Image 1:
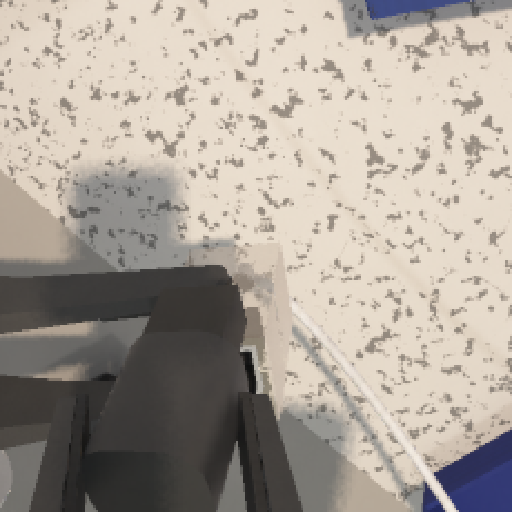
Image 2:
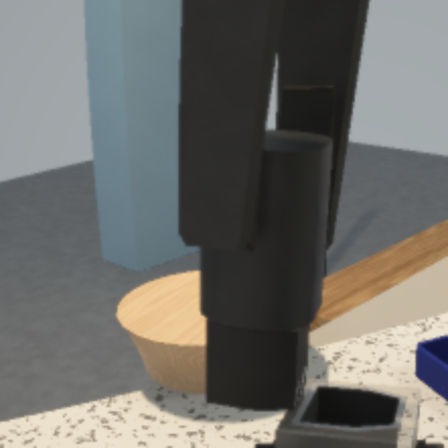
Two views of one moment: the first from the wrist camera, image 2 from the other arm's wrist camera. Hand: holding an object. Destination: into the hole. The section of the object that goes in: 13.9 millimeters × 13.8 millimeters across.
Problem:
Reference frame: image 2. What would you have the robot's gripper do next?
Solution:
Tilt the object's tail end 3° left and 4° to the far side, pivoting on its tip. Move the object 1.52 cm right and 0.42 cm to the near side. Then guide it straight in.
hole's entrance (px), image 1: (219, 382)
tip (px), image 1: (208, 317)
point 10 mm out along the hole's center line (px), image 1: (211, 417)
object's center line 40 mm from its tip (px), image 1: (148, 487)
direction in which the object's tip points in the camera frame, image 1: [0.24, -0.49, 0.84]
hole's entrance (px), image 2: (352, 407)
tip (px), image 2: (259, 390)
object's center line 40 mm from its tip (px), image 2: (269, 147)
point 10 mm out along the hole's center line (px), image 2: (354, 348)
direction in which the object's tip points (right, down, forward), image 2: [-0.07, 0.96, 0.29]
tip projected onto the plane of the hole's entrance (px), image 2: (259, 395)
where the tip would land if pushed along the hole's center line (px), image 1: (209, 314)

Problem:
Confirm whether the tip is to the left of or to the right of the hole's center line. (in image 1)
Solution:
left
